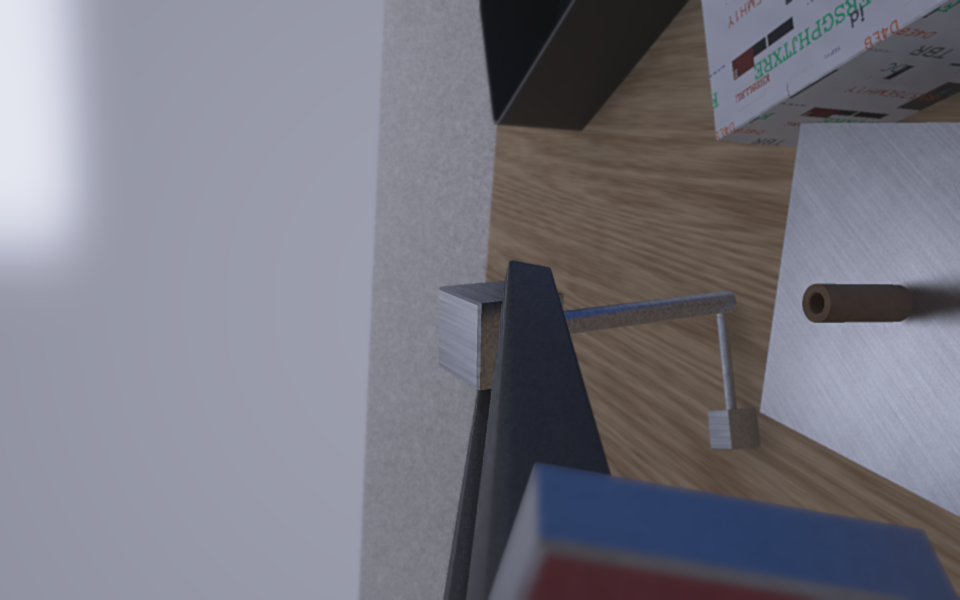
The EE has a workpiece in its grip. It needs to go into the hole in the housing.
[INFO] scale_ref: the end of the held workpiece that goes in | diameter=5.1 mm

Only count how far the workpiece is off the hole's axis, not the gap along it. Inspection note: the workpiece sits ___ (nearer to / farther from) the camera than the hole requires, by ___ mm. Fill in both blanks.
Nearer to, 11.0 mm
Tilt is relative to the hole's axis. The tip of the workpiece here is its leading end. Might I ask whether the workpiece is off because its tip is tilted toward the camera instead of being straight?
No
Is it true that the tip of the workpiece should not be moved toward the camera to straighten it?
No
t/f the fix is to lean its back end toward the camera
false
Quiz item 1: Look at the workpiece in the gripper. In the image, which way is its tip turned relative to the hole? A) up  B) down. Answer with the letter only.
A
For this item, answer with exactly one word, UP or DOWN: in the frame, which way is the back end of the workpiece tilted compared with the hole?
DOWN
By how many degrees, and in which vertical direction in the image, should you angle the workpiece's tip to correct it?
5° down
